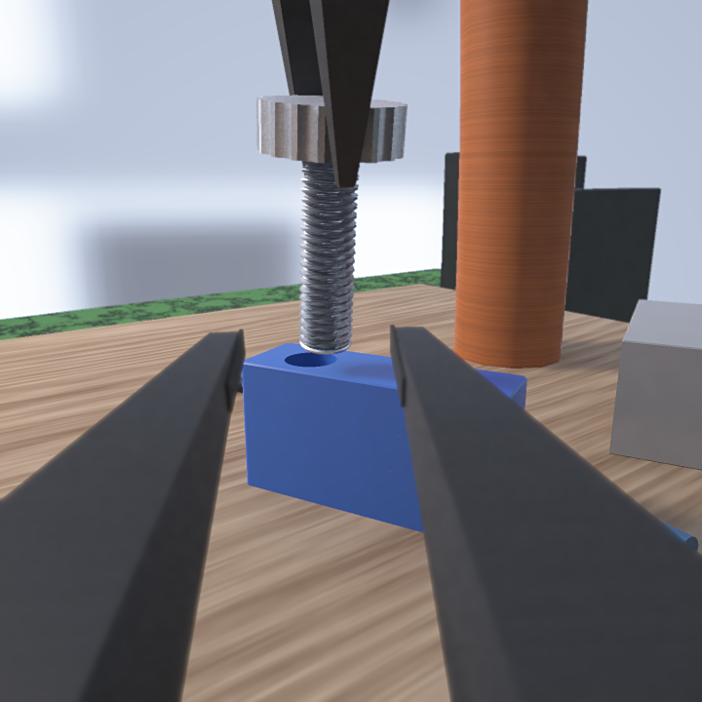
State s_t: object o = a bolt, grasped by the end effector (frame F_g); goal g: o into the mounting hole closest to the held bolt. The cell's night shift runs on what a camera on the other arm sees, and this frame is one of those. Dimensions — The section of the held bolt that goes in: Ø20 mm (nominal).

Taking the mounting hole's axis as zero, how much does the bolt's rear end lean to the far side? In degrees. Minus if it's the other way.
-10

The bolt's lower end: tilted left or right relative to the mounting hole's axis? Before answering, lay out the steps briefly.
Lower end at (325, 344)
50 mm back along its center line: (329, 211)
If it were straight, that would be at (323, 207)
The difference has a component of 5.3 px right
At about 2.87 px/mm, that's 5.3 / 2.87 = 1.8 mm
Its rear end leans asin(1.8 / 50) = 2° that way, so its lower end points left
=> left

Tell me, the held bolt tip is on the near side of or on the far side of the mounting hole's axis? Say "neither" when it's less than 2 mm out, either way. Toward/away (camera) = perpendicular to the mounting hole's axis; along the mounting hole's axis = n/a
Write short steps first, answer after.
Lower end at (325, 344), mounting hole at (310, 359)
Gap along the axis ≈ 8.9 mm
Pushed straight in, it lands at (325, 366)
Its miss has a component of 7.8 px to the near side
Scale that way ≈ 0.73 px/mm
Offset = 7.8 / 0.73 = 10.7 mm
=> near side

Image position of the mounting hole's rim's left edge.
(284, 359)

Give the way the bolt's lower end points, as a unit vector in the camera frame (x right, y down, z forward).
[-0.04, 0.90, 0.43]

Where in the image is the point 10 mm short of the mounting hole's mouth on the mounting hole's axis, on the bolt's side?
(310, 334)

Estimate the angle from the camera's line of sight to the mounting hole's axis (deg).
74 degrees
